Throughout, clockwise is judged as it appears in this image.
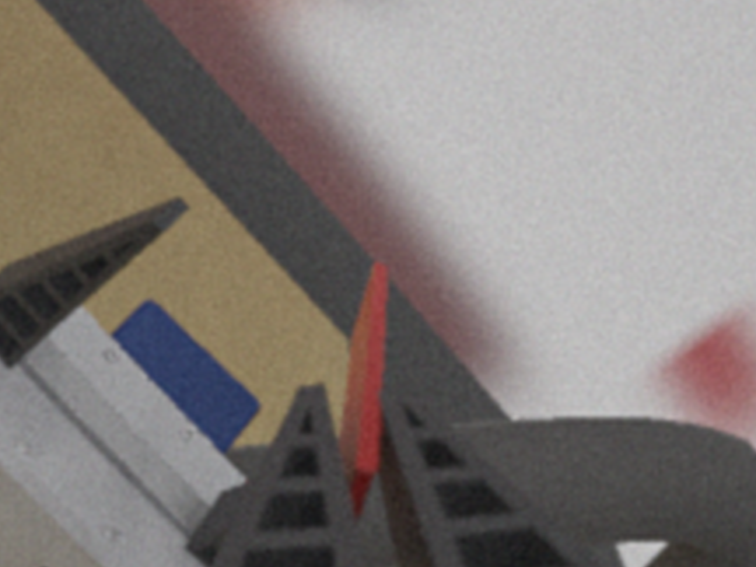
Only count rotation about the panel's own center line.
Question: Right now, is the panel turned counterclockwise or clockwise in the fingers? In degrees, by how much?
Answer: Clockwise, 15°
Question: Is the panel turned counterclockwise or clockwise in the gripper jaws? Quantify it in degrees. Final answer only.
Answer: Clockwise, 15°
